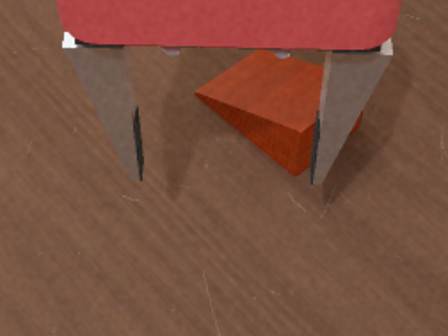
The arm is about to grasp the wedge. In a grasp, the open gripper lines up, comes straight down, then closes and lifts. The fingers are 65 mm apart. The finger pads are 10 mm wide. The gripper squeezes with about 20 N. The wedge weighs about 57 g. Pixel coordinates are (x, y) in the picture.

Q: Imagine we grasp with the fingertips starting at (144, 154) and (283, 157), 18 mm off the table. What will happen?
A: A finger hits the wedge on the way in.
